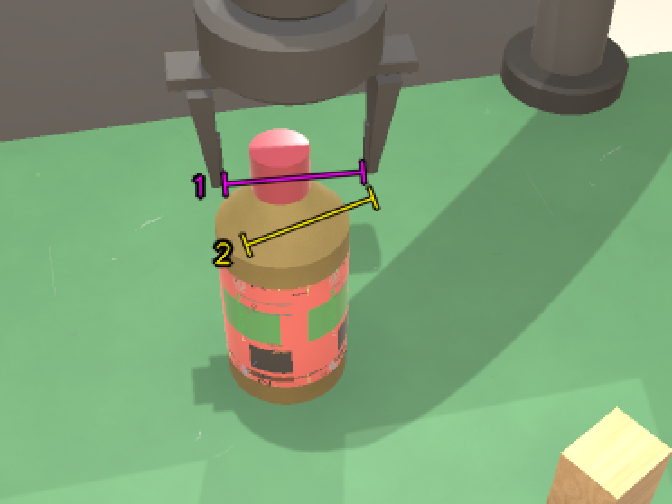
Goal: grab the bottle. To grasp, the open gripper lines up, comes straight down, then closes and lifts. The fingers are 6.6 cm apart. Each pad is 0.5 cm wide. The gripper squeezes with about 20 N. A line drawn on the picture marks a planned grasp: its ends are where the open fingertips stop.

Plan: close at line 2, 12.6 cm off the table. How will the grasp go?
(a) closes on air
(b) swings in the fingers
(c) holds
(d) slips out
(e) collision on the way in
a
